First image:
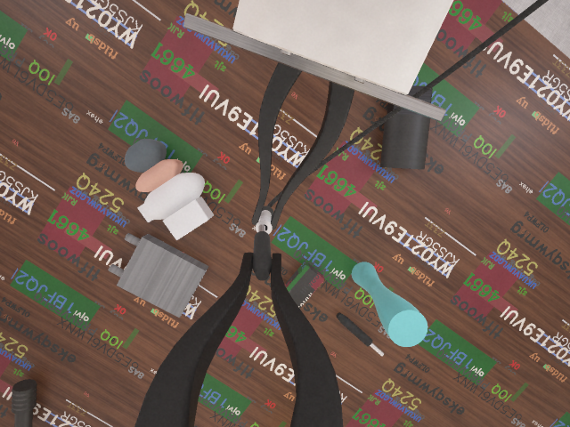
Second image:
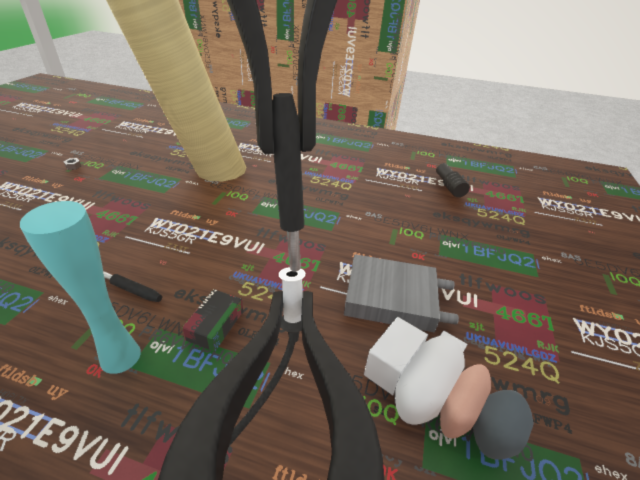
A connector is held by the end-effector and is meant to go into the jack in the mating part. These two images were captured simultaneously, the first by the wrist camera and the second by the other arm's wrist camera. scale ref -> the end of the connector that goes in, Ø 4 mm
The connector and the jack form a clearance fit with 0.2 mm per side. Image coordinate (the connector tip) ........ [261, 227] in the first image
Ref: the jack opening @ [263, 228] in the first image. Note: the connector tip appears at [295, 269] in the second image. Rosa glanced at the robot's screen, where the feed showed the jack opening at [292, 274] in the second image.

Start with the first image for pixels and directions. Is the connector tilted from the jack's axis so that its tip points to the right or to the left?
Left

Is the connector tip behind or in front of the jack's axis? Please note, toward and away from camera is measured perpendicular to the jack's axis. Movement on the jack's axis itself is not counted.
In front

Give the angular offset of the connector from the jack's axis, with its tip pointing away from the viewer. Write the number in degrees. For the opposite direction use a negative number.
6

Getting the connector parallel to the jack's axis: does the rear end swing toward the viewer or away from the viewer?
Away
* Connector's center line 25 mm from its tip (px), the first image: [262, 243]
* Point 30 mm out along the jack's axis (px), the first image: [260, 253]
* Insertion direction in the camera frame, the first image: [0.01, -0.37, 0.93]
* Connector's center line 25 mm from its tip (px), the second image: [290, 206]
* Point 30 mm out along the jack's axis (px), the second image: [289, 194]
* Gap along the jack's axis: 2.6 mm
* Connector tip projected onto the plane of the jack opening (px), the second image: [295, 275]
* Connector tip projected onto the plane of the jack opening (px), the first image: [262, 225]

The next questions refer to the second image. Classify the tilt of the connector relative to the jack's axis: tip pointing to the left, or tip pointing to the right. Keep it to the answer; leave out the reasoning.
Right

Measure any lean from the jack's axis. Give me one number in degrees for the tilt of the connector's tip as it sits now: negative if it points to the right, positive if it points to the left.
-2°
